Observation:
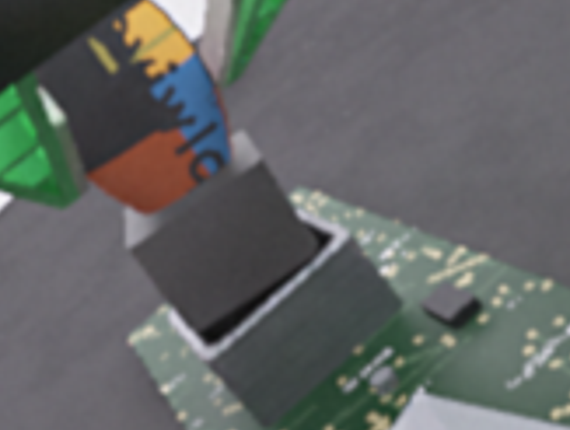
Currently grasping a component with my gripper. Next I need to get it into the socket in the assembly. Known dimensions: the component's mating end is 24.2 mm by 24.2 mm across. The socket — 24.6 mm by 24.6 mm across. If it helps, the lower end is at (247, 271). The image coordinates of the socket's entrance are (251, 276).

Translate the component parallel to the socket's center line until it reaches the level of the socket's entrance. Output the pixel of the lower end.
(251, 276)

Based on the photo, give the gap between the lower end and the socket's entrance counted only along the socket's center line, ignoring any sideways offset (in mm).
1.1 mm

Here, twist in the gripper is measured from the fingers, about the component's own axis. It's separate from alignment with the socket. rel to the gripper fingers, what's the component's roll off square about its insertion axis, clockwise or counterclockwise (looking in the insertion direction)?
clockwise

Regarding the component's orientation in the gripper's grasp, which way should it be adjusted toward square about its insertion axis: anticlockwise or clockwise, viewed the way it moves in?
Anticlockwise

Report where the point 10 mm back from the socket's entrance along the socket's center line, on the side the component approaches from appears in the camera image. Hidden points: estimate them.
(213, 231)

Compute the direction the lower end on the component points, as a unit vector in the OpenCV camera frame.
[0.56, 0.79, 0.26]

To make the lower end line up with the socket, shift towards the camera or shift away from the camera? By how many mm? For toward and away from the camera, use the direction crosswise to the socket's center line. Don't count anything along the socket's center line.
0.0 mm

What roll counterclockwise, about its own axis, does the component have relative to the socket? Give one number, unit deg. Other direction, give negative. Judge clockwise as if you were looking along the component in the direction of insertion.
-11

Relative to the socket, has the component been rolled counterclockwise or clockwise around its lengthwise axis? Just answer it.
clockwise

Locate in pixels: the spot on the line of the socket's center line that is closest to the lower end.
(247, 271)

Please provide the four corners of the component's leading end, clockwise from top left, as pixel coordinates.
(184, 287), (294, 214), (319, 252), (194, 334)

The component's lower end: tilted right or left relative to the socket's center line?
left

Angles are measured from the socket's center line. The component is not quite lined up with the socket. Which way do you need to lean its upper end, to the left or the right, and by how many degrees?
To the left, 5°

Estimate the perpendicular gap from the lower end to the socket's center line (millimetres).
0.1 mm

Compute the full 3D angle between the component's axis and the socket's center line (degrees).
5 degrees
